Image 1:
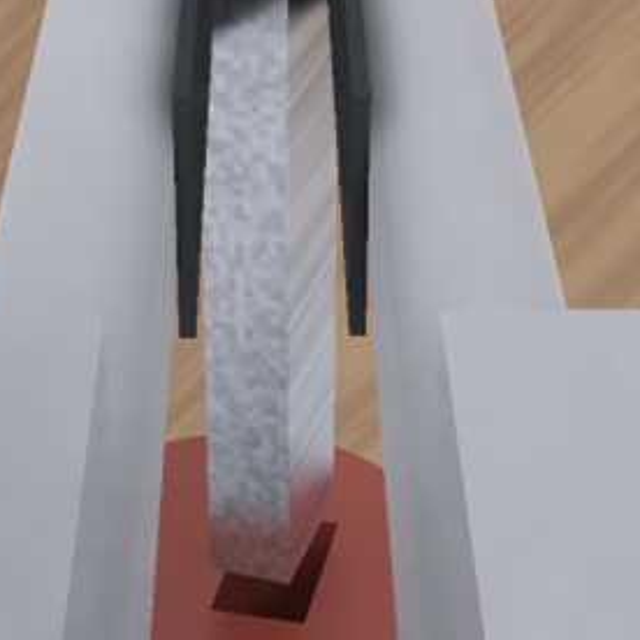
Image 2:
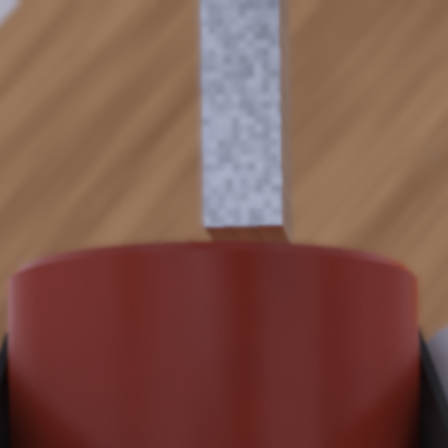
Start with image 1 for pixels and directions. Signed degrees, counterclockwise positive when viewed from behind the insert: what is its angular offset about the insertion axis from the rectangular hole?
-5
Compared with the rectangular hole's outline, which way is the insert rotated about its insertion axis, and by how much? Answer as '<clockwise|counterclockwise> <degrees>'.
clockwise 5
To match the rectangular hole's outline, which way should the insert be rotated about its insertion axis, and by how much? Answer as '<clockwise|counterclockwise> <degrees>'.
counterclockwise 5
